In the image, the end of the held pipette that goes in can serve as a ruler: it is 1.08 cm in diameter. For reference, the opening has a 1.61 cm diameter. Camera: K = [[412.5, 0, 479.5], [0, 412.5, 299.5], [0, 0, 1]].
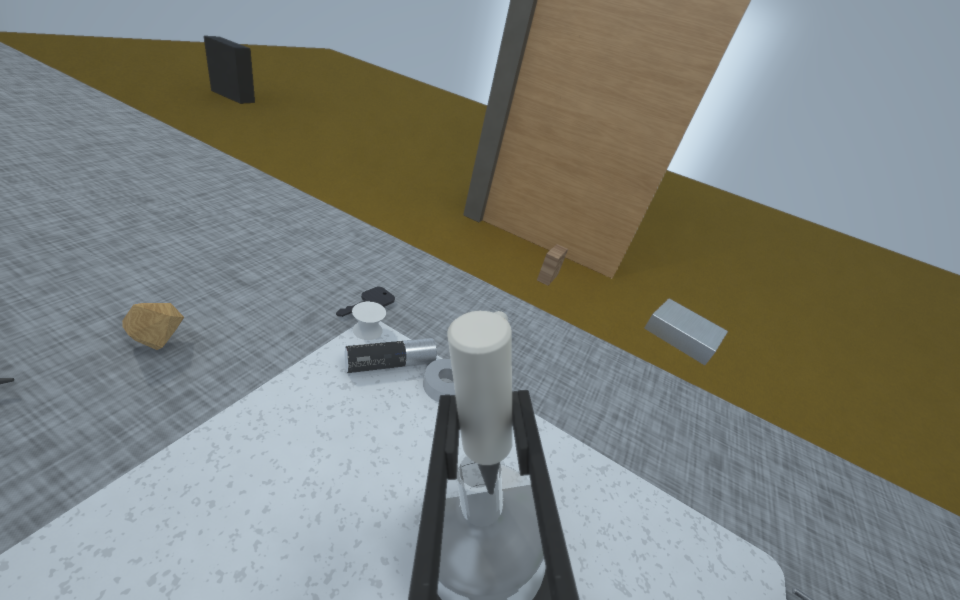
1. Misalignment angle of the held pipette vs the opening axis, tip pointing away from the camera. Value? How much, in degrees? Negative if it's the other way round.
-1

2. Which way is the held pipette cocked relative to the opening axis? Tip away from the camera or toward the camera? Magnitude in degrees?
1° toward

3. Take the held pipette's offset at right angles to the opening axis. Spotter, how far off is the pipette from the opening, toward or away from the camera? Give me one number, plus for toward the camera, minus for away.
+16.6 mm

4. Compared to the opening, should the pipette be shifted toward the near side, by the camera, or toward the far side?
Toward the far side, 16.6 mm.

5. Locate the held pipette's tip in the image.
[490, 491]

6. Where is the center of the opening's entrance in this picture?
[478, 469]

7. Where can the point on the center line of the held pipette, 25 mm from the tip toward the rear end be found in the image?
[488, 453]

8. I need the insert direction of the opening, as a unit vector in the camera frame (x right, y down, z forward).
[0.05, 0.78, 0.62]

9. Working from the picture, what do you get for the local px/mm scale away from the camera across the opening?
2.2

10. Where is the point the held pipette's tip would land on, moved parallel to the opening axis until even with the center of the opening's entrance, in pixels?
[492, 507]

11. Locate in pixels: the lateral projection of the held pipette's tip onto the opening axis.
[476, 452]

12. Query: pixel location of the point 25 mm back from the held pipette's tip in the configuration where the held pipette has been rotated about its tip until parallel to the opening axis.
[488, 454]
